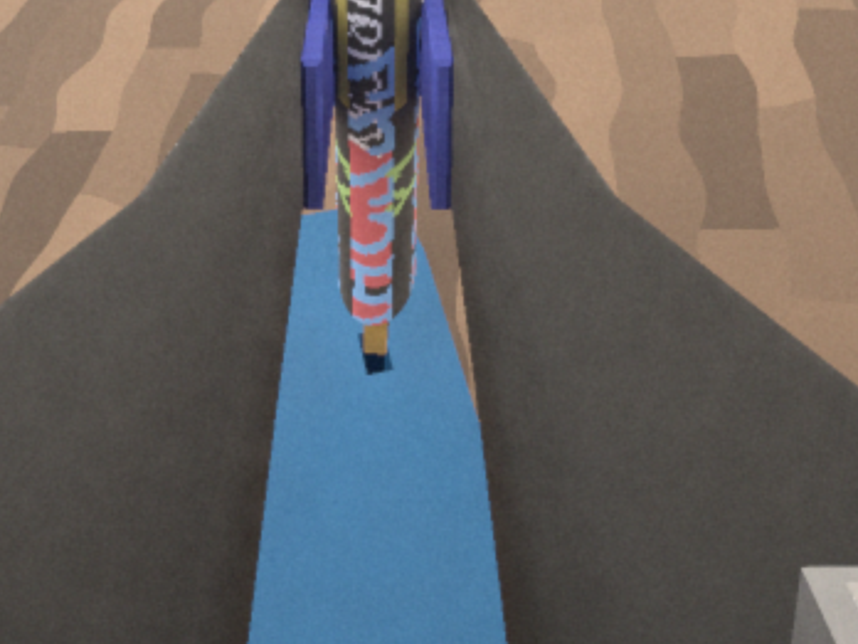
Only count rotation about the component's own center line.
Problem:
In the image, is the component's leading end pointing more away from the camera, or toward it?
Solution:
Away
